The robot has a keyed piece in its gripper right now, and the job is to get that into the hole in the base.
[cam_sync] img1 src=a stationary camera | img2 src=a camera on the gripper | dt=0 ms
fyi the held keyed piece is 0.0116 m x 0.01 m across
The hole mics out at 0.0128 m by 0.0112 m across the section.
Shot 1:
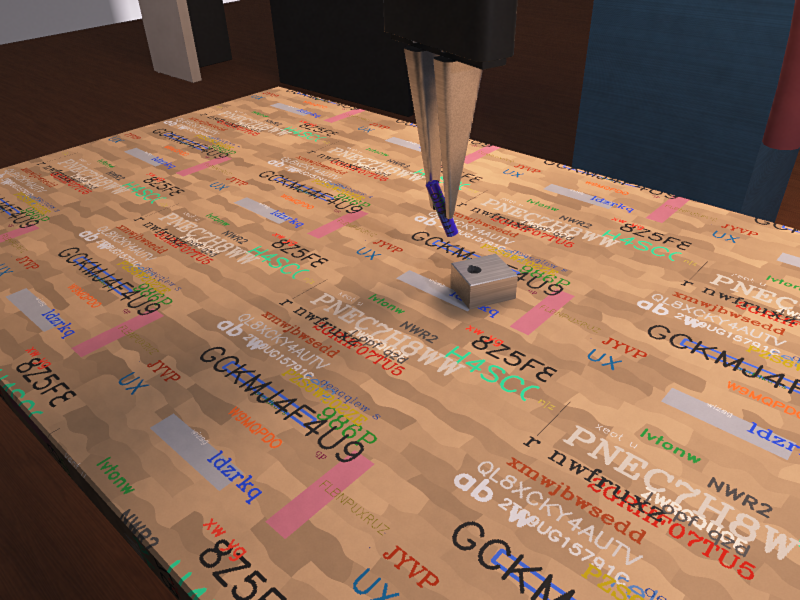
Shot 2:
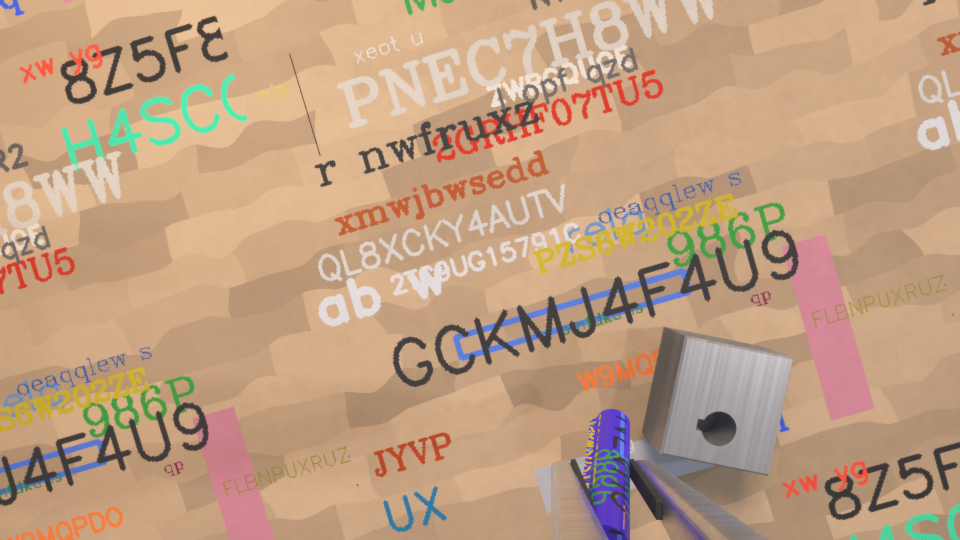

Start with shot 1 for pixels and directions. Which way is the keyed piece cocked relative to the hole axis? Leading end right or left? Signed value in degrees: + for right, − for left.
22

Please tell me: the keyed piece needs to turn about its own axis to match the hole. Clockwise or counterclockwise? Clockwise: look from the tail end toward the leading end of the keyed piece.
Clockwise

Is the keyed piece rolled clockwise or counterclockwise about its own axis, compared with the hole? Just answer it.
Counterclockwise

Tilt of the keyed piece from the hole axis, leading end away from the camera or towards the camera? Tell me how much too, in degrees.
2° towards

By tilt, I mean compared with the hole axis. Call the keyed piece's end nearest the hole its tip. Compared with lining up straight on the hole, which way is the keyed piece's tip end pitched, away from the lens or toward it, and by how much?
Toward the lens, 2°

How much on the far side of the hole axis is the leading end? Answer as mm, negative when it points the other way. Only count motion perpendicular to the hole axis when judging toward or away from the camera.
32.9

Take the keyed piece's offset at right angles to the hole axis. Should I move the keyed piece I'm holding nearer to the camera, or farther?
I should move it nearer.
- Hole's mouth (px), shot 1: (474, 269)
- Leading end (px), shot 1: (452, 233)
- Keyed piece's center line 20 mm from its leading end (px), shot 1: (443, 212)
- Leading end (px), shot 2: (612, 423)
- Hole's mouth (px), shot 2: (719, 428)
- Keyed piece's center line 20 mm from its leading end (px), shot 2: (610, 467)
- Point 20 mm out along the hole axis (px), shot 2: (749, 451)
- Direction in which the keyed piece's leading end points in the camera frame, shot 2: [0.26, -0.30, 0.92]
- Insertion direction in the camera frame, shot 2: [0.02, -0.03, 1.00]
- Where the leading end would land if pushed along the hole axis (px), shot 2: (603, 410)
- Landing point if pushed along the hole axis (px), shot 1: (452, 247)
